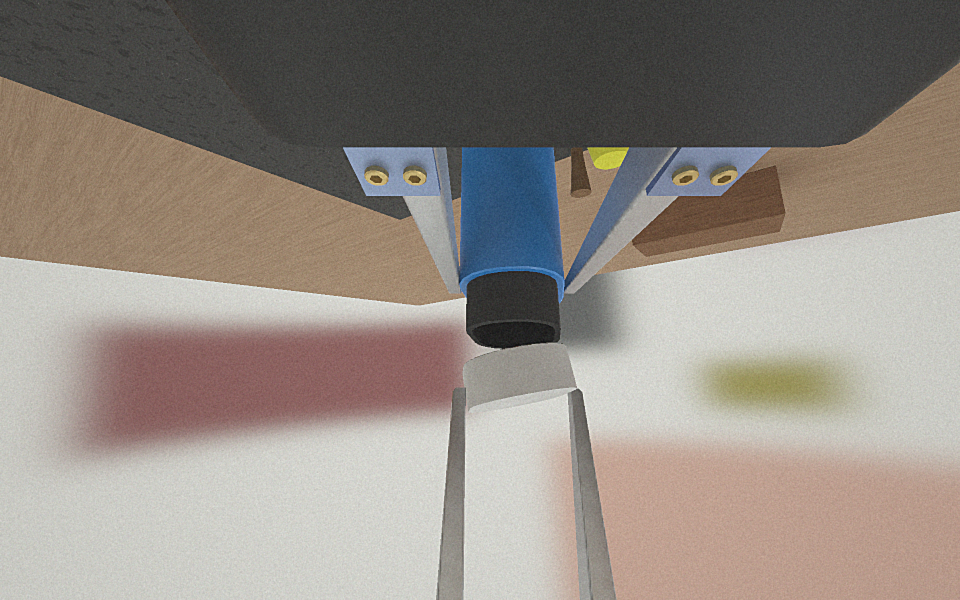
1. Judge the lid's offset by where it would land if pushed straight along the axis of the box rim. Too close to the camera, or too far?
Too far.
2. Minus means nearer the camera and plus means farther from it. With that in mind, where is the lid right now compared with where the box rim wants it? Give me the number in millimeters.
+10 mm
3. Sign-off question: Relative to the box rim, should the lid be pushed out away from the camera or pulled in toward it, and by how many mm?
In toward the camera, 10 mm
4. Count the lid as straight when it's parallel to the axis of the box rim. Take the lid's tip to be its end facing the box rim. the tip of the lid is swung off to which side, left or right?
left
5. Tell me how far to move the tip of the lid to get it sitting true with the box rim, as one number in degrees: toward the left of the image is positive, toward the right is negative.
-10°
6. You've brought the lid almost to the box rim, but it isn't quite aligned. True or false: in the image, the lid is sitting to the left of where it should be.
True
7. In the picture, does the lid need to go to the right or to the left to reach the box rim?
It needs to go to the right.
